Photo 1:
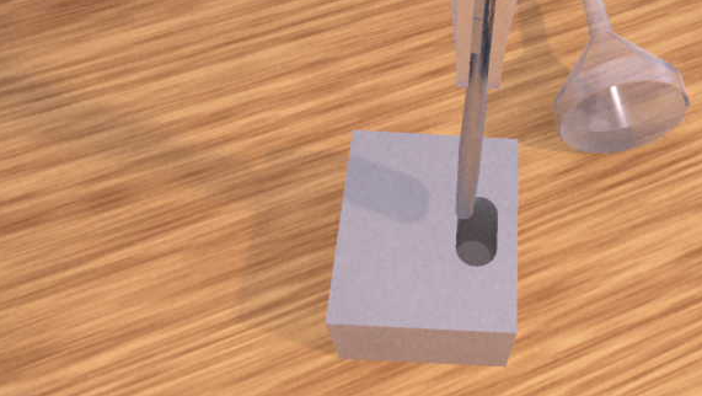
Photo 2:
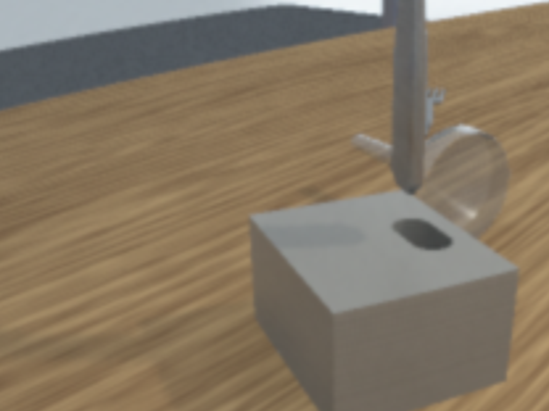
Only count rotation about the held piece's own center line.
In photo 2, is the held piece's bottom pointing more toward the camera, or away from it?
Away
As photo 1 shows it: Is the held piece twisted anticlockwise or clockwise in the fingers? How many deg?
6° clockwise
